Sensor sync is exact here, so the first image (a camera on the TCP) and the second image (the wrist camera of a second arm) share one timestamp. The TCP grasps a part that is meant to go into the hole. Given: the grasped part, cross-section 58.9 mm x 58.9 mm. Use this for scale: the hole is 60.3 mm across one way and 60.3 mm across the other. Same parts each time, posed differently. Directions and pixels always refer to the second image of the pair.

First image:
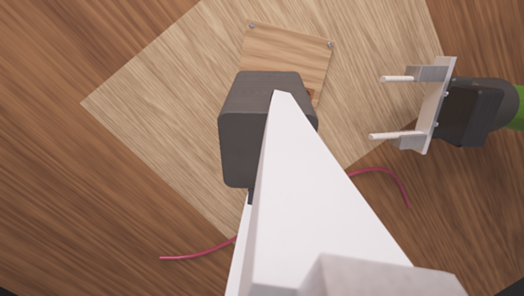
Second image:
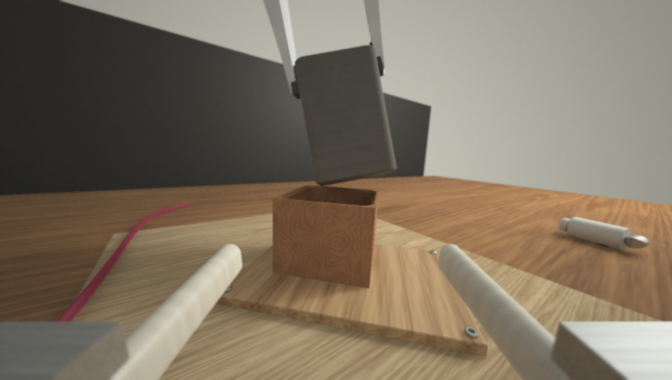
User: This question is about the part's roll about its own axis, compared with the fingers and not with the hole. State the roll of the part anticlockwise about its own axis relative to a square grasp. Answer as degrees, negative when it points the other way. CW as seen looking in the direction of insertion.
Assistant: 12
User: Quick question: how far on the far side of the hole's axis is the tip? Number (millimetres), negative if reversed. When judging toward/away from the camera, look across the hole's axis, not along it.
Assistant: 11.6
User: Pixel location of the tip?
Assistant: (354, 179)
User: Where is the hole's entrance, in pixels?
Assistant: (333, 193)
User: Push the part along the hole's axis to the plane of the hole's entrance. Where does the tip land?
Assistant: (353, 192)

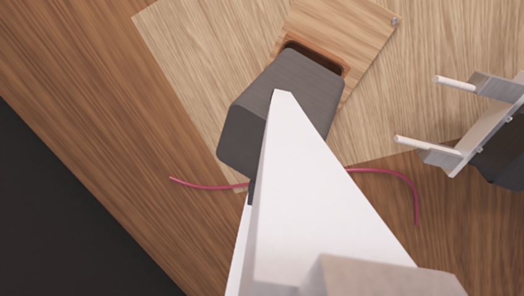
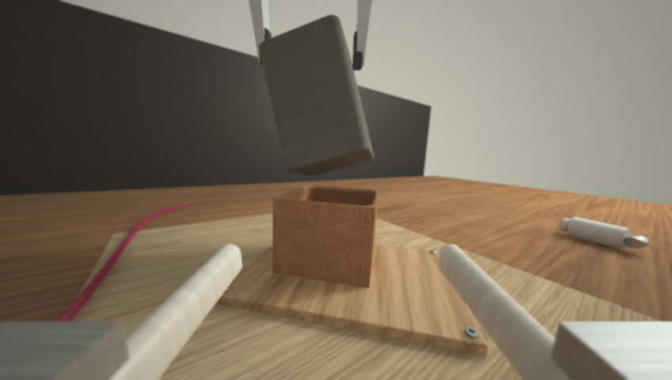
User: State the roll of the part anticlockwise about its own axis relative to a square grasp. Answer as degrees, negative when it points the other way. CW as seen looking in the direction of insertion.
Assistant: -13
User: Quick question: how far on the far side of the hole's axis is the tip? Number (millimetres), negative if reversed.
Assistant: -0.1
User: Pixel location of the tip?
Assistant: (334, 165)
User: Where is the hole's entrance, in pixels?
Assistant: (333, 193)
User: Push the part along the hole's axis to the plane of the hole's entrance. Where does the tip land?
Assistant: (333, 193)

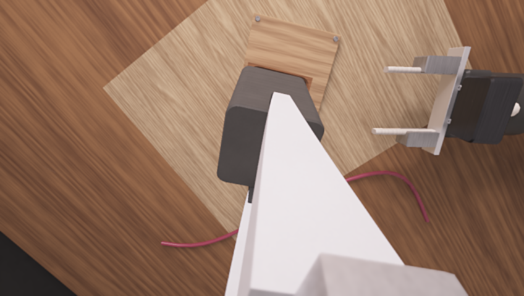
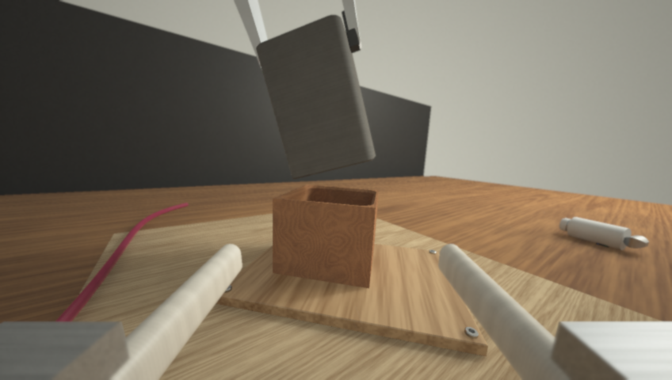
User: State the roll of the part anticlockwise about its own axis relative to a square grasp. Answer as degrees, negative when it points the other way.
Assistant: 0
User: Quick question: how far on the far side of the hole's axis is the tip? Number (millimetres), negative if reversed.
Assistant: 6.2
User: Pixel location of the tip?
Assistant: (338, 167)
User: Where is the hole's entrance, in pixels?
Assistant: (333, 193)
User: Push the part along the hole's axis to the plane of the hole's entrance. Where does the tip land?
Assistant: (336, 192)

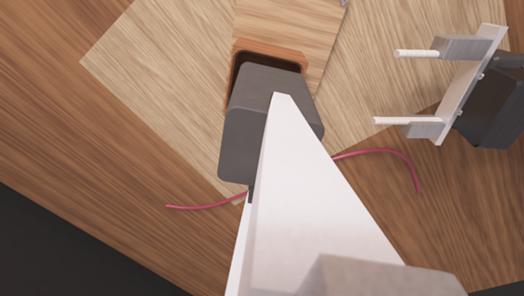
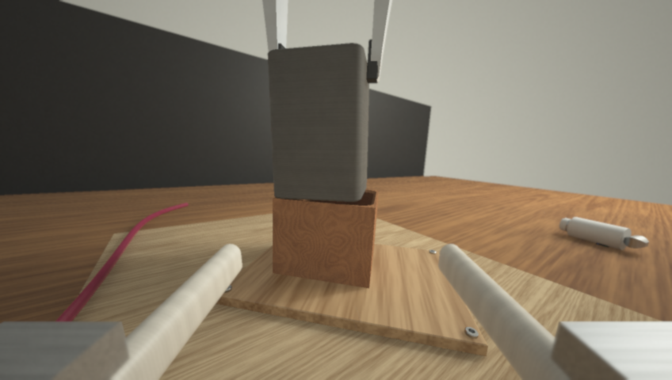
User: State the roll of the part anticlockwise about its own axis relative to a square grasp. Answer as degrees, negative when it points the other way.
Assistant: 0
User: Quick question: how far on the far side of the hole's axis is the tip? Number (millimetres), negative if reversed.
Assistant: -3.7
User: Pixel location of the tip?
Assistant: (325, 191)
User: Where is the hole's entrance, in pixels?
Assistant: (333, 193)
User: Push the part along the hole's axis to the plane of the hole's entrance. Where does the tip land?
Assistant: (325, 194)

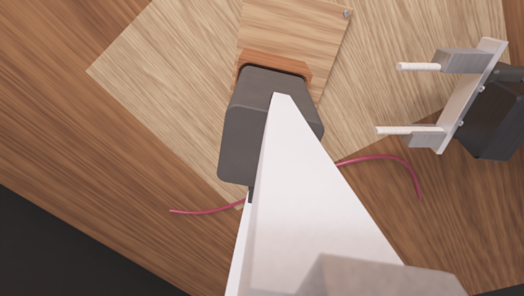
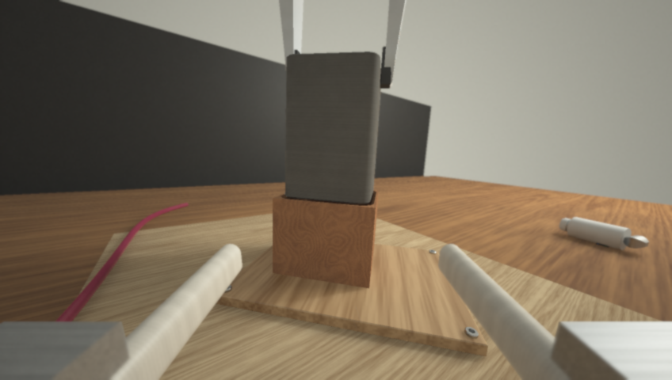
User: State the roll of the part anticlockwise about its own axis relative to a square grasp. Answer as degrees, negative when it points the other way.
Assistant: 0
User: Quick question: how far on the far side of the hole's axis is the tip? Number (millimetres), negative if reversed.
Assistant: 0.0
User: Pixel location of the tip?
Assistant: (333, 193)
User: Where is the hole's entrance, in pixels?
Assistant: (333, 193)
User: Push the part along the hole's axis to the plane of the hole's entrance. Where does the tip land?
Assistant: (333, 193)
